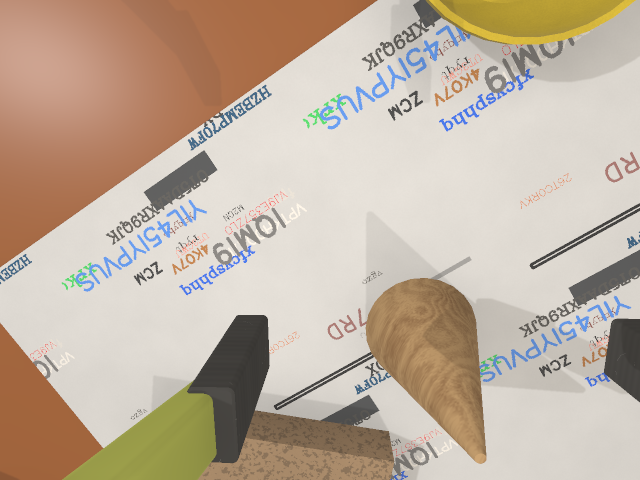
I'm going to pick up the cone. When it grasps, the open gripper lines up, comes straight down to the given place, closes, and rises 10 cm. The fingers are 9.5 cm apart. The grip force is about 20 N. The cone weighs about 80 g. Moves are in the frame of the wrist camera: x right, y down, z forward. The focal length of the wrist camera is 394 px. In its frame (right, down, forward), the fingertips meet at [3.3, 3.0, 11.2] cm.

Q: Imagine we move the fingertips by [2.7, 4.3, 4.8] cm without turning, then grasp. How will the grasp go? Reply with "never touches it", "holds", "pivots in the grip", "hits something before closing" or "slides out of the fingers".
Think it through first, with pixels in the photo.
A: Open fingertips: [350, 416] and [587, 422]
Their height above the table: 8.4 cm
Way in: clear.
The fingers overlap it by 2.2 cm from their tips.
Width at the pads: 1.7 cm
Once gripped, the pads press on it about 15° from head-on.
Weight: about 80 g
Center of mass: [430, 352], 0.0 cm horizontally from the middle of where it's gripped
The pads can hold that.
Answer: holds

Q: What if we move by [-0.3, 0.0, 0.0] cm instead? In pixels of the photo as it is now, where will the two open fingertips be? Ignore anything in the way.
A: [259, 342] and [596, 346]

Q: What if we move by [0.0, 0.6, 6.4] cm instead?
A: [287, 319] and [501, 322]

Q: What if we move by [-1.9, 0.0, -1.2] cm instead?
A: [190, 353] and [564, 359]
